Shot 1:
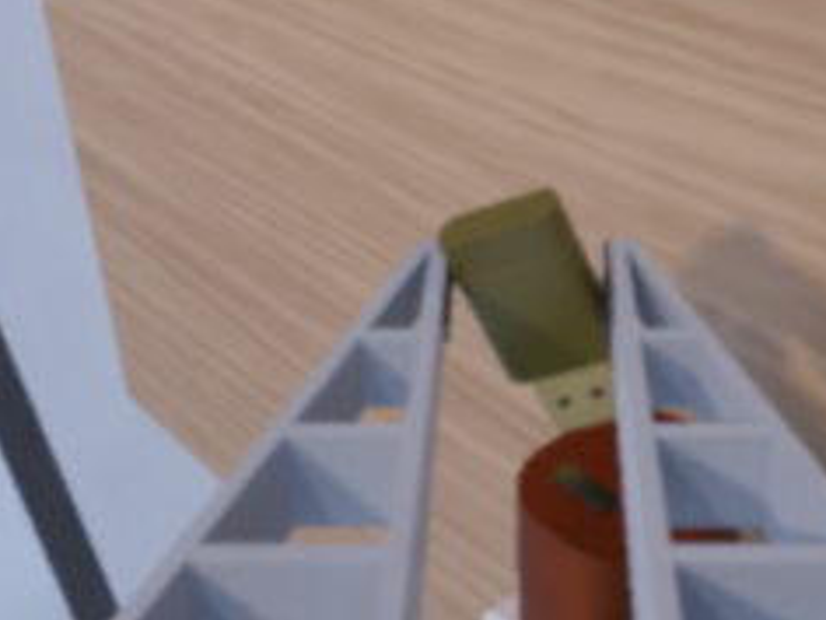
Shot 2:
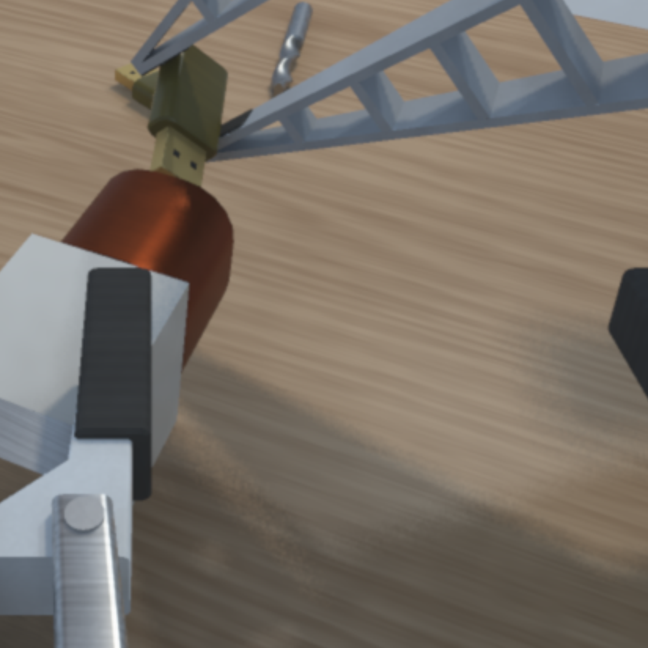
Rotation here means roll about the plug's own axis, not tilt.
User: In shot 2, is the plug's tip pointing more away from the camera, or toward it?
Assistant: Toward
